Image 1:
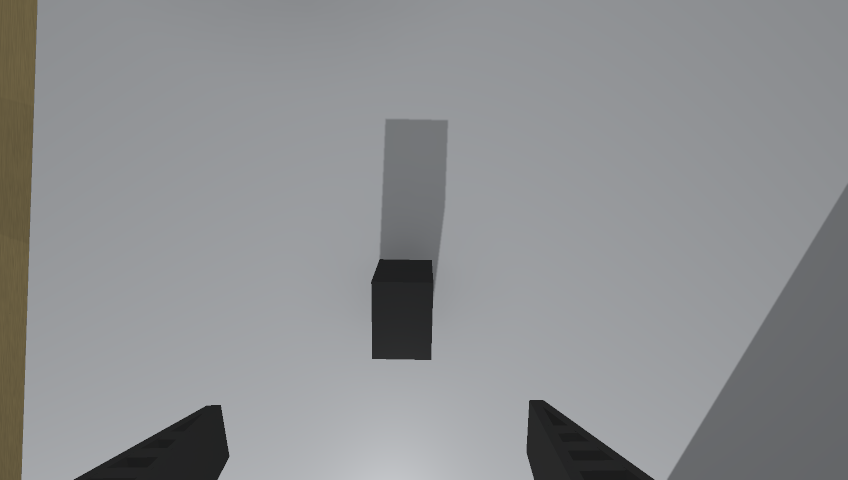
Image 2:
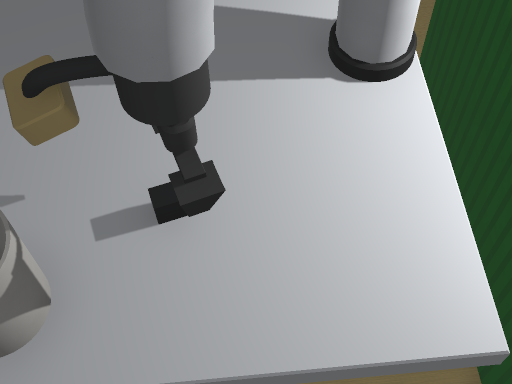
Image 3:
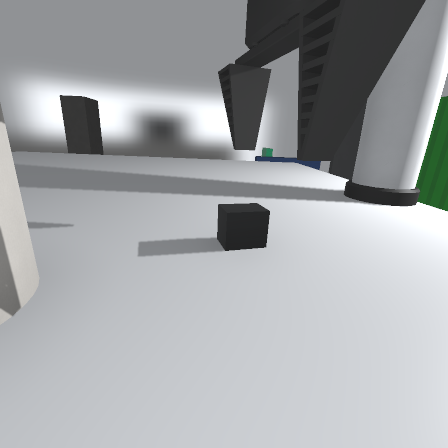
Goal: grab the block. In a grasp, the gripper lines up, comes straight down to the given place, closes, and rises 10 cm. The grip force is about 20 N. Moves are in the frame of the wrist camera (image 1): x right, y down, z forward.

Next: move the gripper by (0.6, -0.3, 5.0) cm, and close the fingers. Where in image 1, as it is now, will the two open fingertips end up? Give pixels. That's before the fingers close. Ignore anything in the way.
(302, 363) and (509, 360)

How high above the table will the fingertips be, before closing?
1.5 cm

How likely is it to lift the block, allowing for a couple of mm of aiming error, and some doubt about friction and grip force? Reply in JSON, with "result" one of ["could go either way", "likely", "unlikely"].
{"result": "could go either way"}

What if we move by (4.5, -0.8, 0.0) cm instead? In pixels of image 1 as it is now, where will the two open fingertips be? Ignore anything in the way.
(385, 401) and (688, 397)

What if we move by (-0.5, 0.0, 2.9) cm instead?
(253, 391) and (491, 387)

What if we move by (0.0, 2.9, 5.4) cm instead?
(292, 435) and (492, 432)

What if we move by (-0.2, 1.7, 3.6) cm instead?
(268, 430) and (495, 427)

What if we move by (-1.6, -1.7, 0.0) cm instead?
(166, 370) and (468, 365)
